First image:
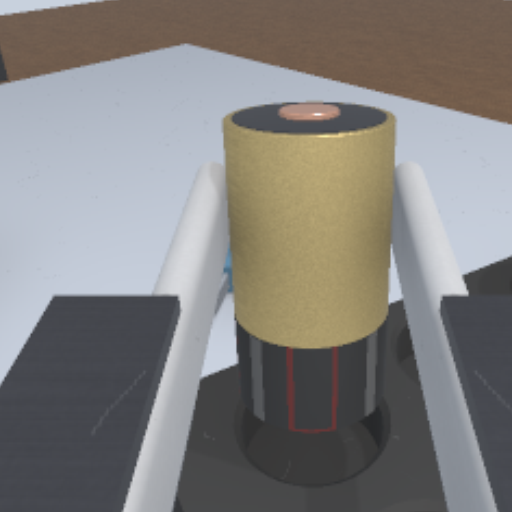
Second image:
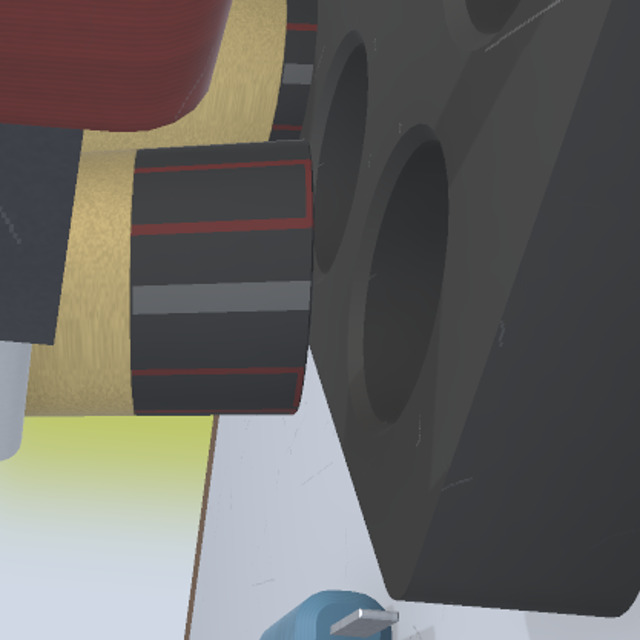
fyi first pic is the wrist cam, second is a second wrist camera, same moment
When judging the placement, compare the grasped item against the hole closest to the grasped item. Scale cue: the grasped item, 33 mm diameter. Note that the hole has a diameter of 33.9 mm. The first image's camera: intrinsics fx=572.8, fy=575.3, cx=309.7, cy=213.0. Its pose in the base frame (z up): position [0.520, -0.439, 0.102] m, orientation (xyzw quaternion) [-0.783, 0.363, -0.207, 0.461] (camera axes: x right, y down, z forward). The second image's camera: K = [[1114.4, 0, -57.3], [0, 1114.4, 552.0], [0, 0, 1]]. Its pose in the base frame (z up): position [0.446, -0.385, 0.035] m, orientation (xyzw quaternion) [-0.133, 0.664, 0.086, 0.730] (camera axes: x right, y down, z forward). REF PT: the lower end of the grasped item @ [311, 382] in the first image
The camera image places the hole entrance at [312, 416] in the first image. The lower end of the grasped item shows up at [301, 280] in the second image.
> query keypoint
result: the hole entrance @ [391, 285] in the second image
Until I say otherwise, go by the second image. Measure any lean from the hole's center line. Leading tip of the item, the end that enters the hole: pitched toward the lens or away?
Toward the lens

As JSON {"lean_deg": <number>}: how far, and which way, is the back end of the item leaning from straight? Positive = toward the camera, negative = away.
{"lean_deg": -7}

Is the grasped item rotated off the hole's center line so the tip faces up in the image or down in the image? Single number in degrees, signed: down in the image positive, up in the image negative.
-5
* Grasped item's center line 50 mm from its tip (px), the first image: [309, 171]
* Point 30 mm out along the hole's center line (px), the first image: [311, 316]
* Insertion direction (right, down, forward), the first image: [0.01, 0.87, 0.49]
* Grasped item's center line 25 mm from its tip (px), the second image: [98, 287]
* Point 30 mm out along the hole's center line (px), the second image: [145, 271]
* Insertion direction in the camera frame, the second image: [0.99, 0.08, -0.08]
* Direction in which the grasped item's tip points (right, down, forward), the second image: [0.98, 0.02, -0.22]
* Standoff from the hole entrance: 11 mm
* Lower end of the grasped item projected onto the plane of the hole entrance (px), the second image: [391, 285]
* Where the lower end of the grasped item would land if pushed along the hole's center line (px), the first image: [312, 415]
